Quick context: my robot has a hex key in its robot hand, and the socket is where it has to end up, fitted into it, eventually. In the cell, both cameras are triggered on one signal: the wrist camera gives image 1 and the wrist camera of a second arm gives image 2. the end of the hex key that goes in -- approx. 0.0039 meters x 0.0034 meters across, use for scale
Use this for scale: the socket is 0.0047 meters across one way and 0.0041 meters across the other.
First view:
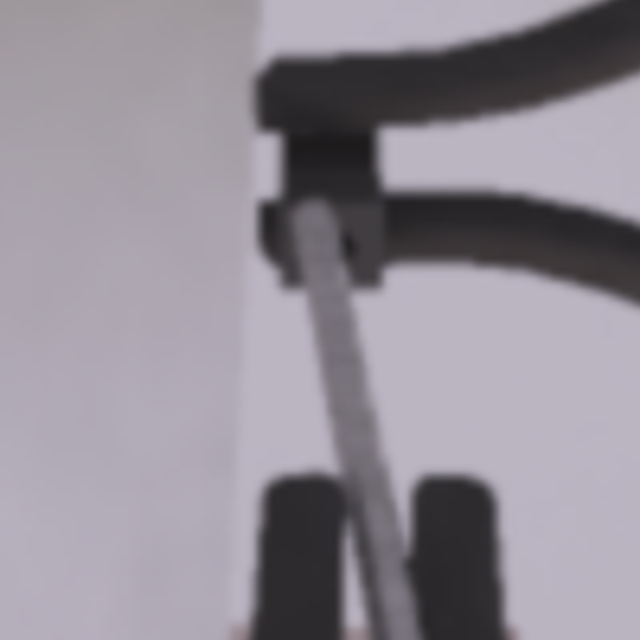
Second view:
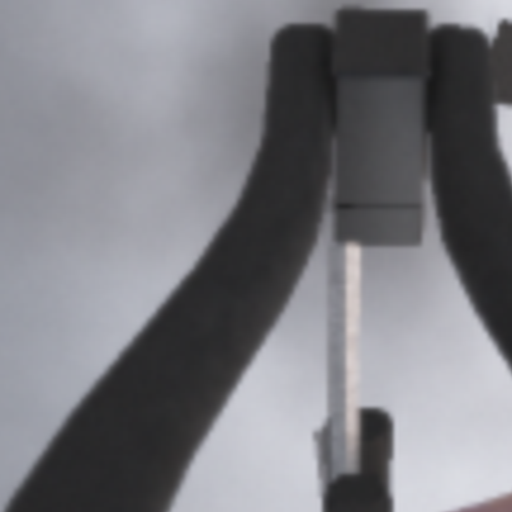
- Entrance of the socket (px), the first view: (331, 248)
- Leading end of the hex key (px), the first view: (313, 216)
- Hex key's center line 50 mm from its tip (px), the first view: (379, 550)
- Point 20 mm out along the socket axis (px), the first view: (335, 366)
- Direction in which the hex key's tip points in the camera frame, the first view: [-0.13, -0.48, 0.87]
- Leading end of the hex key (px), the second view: (343, 202)
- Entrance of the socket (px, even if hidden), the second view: (378, 210)
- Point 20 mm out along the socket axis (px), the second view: (376, 327)
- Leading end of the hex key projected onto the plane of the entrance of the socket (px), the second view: (343, 198)
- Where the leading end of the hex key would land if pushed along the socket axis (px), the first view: (313, 212)
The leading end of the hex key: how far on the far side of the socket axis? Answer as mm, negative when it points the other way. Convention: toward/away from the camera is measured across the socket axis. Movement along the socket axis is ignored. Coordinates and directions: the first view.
-4
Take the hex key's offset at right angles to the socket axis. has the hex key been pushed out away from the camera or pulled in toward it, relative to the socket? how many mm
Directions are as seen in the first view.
pulled in toward the camera, 4 mm
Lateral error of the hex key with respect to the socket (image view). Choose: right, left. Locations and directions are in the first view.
Left
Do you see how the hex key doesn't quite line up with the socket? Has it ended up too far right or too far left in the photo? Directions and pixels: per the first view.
It's ended up too far left.
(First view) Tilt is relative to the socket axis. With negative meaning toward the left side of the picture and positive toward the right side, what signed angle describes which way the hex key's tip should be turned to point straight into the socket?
+5°
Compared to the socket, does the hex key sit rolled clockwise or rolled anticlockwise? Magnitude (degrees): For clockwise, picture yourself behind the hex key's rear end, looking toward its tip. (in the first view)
Can't tell exactly from this view: probably between 27° clockwise and 8° anticlockwise. A closer look or another angle would help.
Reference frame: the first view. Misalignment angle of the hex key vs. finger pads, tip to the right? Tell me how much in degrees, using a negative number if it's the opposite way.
-7
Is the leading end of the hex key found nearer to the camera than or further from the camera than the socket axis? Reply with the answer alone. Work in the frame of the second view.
Further
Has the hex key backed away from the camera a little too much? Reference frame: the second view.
Yes
